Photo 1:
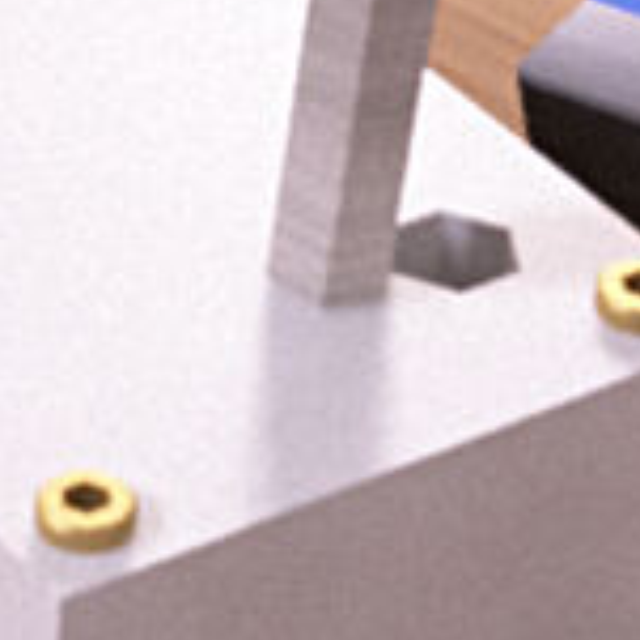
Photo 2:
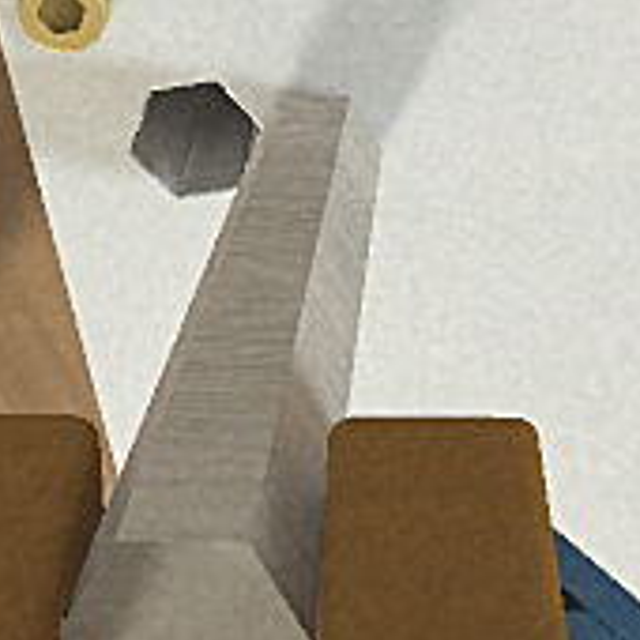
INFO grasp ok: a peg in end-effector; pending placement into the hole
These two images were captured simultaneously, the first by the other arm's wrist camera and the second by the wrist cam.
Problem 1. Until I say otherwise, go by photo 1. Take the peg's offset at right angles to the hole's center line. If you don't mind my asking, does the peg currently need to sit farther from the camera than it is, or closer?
farther
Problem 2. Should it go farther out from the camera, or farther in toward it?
Farther out from the camera, 4.0 mm.
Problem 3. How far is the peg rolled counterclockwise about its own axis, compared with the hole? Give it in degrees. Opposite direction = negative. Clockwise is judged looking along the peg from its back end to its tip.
-11
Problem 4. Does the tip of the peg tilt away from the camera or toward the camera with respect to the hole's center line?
away
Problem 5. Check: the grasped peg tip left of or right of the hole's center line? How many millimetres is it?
left, 8.4 mm
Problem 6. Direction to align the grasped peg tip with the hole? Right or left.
right
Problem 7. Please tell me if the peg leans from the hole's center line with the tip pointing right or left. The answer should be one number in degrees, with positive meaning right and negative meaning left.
-4
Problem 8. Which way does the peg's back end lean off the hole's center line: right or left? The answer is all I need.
right
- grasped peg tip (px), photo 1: [328, 264]
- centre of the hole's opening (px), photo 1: [451, 249]
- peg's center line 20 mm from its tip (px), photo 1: [366, 34]
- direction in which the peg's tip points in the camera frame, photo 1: [-0.06, 0.78, 0.62]
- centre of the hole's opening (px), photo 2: [195, 140]
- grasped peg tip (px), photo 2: [317, 150]
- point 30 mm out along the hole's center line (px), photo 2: [136, 329]
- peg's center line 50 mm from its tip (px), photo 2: [240, 435]
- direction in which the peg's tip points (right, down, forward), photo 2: [0.02, -0.22, 0.97]
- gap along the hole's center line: 0.7 mm
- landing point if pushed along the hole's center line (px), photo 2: [318, 147]
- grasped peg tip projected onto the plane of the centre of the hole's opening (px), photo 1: [327, 272]
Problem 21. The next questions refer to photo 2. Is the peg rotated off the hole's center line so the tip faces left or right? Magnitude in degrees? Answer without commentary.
right, 3 degrees
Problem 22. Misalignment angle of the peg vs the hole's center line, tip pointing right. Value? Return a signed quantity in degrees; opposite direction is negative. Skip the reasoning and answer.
3
